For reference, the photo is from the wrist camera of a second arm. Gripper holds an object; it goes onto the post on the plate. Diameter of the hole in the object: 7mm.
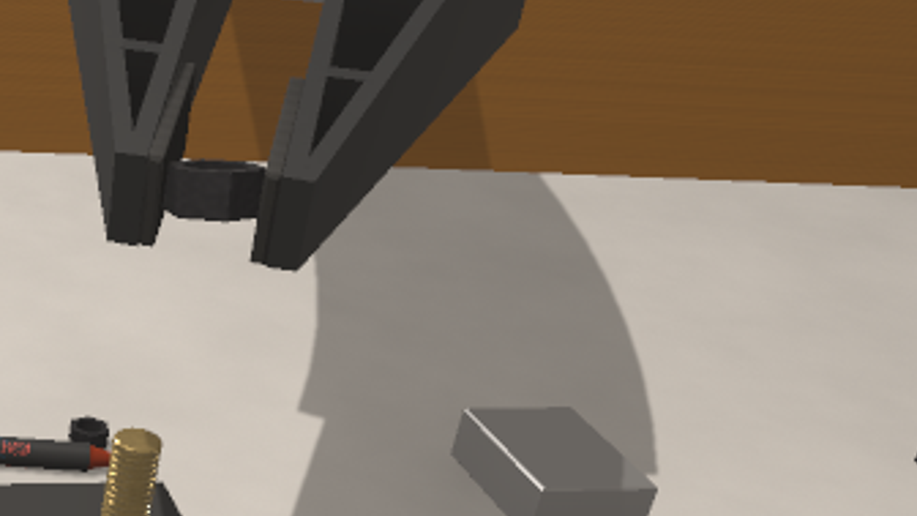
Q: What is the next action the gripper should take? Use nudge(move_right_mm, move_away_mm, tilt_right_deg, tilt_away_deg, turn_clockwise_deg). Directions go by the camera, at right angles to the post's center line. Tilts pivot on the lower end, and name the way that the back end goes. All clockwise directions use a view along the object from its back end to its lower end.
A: nudge(-4.0, 1.2, 6, -10, 0)

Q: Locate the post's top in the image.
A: (138, 438)

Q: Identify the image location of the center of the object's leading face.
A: (212, 214)

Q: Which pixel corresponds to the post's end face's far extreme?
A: (140, 427)

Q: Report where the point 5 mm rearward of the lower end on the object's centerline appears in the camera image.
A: (216, 166)

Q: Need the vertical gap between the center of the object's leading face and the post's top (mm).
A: 29 mm

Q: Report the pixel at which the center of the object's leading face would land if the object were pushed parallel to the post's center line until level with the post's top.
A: (170, 448)

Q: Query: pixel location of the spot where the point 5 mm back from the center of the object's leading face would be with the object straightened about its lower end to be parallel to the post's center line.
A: (220, 168)
